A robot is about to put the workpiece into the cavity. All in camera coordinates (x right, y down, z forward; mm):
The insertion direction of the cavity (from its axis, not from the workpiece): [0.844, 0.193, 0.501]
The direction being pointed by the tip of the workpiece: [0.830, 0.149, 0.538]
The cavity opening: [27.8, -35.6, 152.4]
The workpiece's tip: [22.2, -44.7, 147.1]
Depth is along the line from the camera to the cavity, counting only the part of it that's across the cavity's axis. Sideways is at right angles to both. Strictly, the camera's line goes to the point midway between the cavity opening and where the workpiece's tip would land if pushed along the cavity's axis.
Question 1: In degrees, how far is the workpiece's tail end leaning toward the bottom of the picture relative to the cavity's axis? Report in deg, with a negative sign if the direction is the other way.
1

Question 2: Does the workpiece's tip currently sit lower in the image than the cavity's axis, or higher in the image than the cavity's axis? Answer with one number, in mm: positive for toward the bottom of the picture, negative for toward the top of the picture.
-7

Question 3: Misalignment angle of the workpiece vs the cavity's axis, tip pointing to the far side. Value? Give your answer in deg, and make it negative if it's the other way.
3
